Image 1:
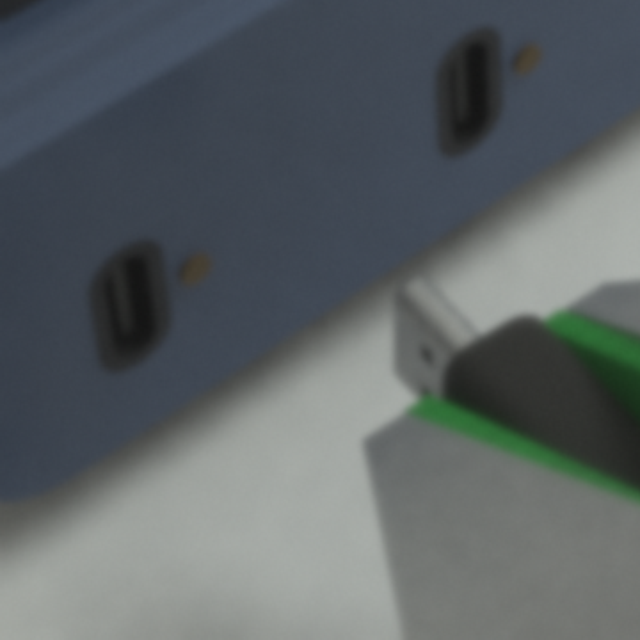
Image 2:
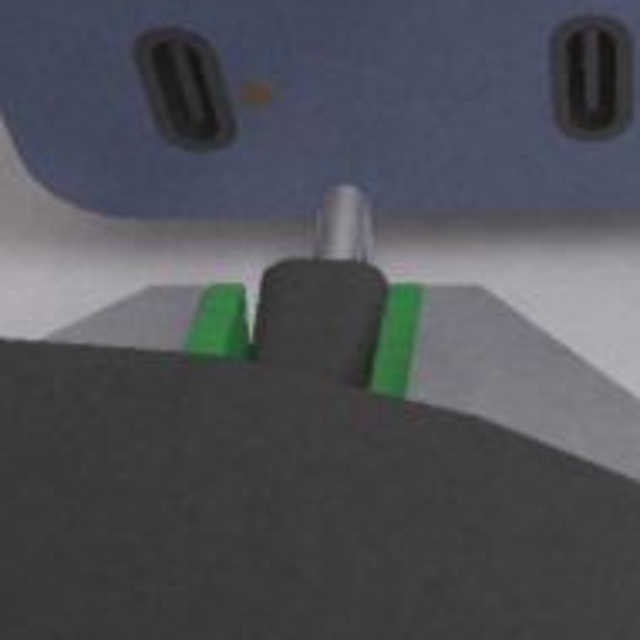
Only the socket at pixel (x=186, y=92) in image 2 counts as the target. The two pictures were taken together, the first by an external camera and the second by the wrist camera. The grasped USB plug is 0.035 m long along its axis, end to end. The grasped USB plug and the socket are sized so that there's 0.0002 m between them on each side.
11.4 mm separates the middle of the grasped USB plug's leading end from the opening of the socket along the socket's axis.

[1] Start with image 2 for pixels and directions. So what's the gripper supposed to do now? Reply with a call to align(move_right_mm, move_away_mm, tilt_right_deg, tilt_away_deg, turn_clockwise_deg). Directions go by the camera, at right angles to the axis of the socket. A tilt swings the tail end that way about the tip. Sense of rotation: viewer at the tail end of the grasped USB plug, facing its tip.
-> align(-10.0, 3.3, 2, -1, -2)
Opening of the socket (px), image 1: [130, 306]
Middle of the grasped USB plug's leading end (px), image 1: [409, 325]
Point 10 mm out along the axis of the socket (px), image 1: [239, 420]
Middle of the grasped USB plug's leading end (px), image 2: [350, 231]
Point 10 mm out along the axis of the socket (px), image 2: [165, 225]
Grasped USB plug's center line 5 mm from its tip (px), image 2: [340, 306]
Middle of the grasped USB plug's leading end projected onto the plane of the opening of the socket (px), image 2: [362, 78]
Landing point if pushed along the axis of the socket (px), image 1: [283, 201]
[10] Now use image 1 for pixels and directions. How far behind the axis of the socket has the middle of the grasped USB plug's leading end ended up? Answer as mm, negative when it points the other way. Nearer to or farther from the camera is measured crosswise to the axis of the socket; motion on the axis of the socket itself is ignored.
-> 3.1
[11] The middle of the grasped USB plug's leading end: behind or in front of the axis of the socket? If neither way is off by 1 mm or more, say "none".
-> Behind
